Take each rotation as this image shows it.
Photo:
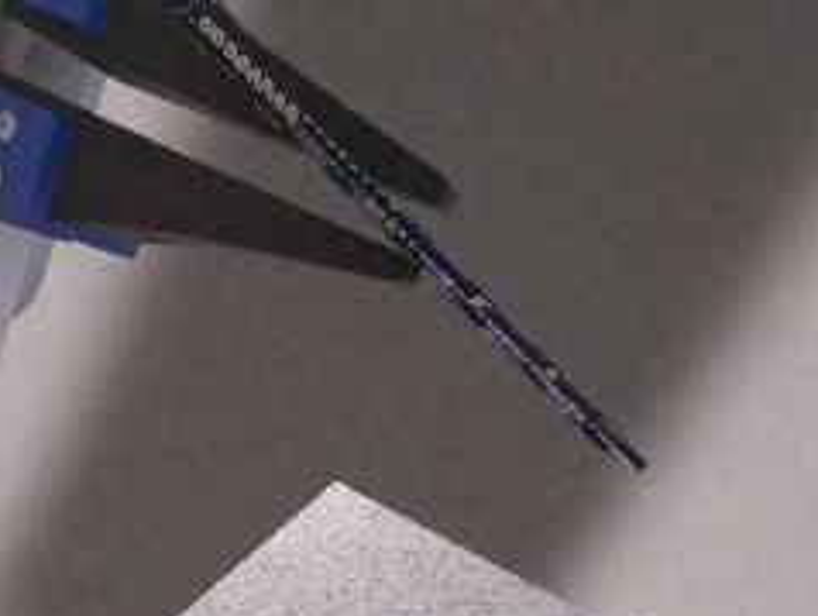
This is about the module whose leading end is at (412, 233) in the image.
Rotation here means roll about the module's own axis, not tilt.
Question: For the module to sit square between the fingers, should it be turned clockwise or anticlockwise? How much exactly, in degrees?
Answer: anticlockwise, 17°

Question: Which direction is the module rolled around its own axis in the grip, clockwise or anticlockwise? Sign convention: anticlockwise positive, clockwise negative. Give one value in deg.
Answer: -17
